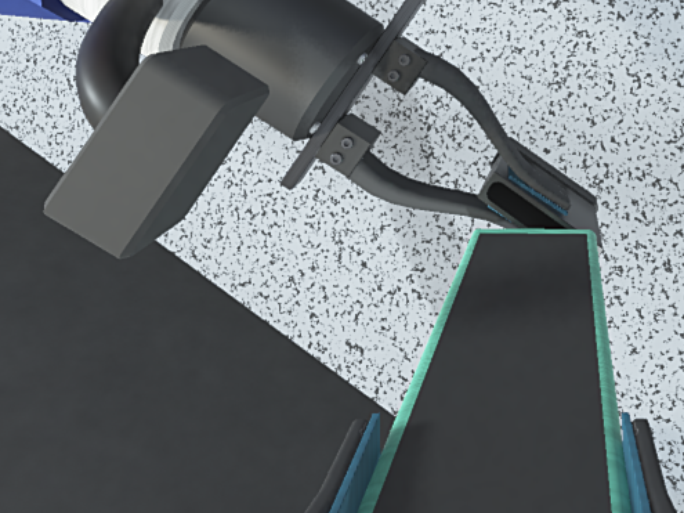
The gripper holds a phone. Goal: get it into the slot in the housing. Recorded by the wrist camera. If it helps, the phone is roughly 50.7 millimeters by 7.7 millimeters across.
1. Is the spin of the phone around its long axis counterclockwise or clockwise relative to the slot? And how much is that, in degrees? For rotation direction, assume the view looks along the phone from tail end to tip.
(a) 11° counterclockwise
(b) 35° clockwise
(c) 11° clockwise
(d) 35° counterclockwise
d
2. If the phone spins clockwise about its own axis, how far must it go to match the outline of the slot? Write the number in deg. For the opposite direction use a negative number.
35
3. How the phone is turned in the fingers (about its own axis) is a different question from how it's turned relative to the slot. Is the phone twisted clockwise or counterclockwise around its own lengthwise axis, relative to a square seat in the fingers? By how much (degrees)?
0°
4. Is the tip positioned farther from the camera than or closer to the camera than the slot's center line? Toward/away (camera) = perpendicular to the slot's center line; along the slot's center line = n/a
farther
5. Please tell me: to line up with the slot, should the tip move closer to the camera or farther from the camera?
closer
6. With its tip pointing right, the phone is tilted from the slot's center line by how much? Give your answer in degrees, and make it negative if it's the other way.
0
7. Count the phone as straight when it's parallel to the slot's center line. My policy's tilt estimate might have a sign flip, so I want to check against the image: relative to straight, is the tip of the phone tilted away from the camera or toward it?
The tip is tilted toward the camera.
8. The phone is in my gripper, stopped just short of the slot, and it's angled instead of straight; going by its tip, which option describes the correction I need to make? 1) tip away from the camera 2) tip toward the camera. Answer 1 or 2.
1
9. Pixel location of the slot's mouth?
[539, 223]
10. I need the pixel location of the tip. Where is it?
[533, 237]
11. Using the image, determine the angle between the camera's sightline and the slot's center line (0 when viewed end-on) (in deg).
20
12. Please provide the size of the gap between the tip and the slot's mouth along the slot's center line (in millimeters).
6.3
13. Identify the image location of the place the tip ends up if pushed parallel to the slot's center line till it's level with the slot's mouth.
[534, 231]
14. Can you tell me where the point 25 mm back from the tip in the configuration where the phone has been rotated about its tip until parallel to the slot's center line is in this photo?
[530, 264]
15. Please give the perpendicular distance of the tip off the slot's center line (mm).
4.2
